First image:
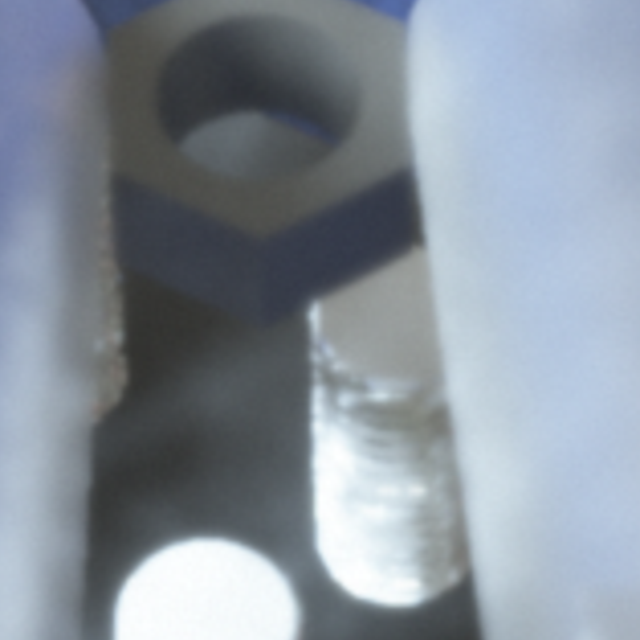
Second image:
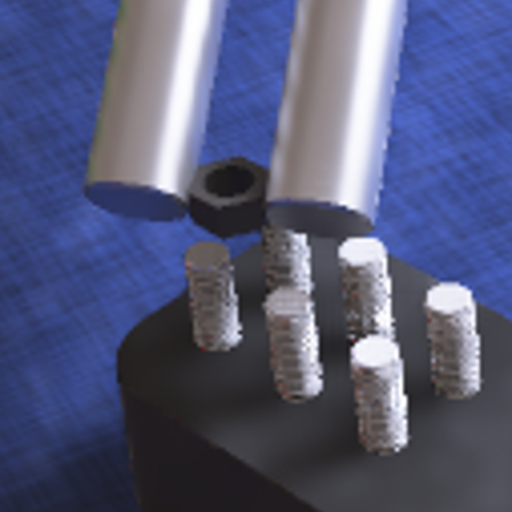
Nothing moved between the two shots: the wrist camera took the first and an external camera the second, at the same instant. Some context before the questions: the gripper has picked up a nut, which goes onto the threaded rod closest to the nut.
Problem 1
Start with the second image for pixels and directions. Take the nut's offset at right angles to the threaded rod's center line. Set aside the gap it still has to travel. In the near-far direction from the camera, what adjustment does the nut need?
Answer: Move it farther from the camera.
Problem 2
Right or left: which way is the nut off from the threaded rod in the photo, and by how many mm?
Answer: Right, 4.2 mm
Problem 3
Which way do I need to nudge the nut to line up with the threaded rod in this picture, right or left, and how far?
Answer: Left, 4.2 mm
